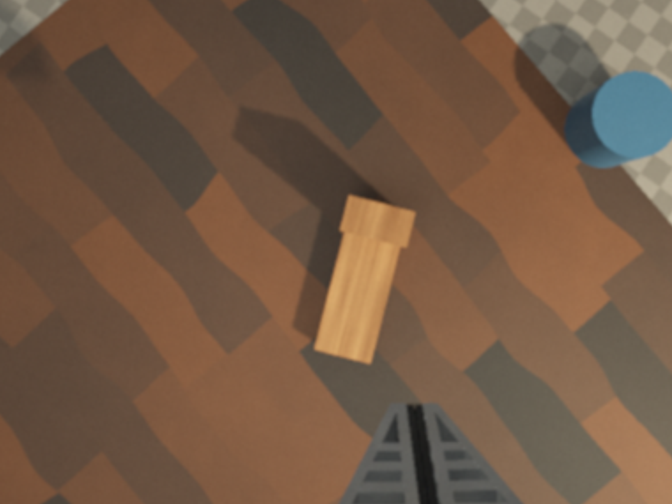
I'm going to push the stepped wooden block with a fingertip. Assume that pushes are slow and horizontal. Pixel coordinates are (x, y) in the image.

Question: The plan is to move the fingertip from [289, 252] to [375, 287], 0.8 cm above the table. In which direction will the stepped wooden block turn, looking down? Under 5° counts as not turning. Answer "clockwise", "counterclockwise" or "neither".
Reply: counterclockwise
